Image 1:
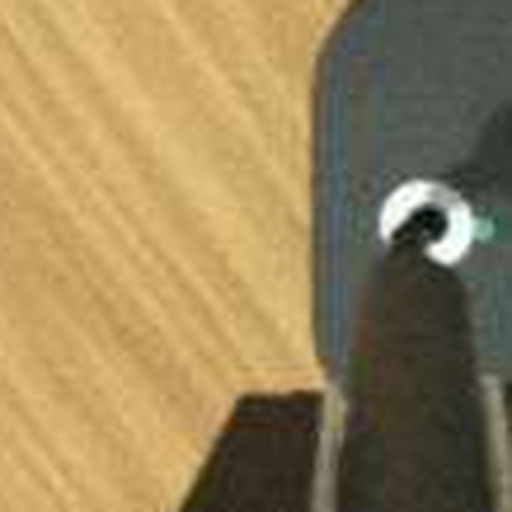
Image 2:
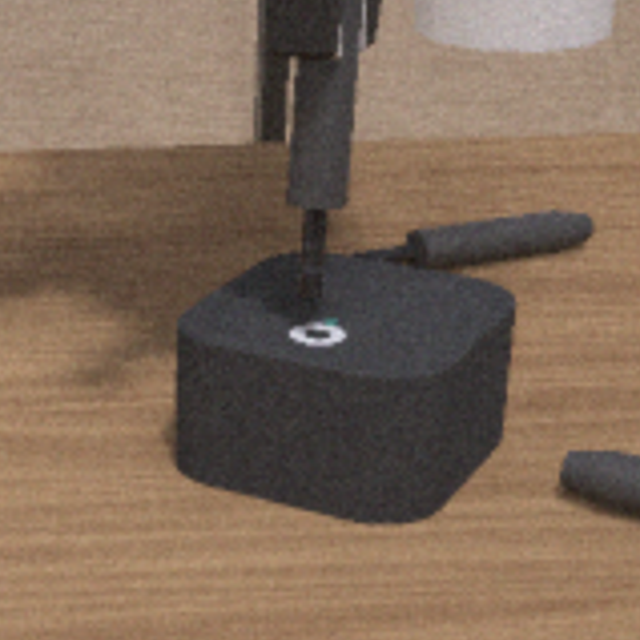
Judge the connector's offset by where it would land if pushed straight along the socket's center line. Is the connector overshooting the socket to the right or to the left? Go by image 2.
left

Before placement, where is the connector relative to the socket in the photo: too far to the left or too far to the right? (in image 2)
It's too far to the left.

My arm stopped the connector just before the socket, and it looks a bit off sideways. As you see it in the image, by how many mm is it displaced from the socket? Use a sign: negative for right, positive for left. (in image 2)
+1.5 mm

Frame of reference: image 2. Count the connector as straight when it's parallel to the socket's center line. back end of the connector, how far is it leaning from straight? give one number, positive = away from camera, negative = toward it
+7°

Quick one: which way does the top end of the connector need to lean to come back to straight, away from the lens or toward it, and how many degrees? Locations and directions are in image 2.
Toward the lens, 7°
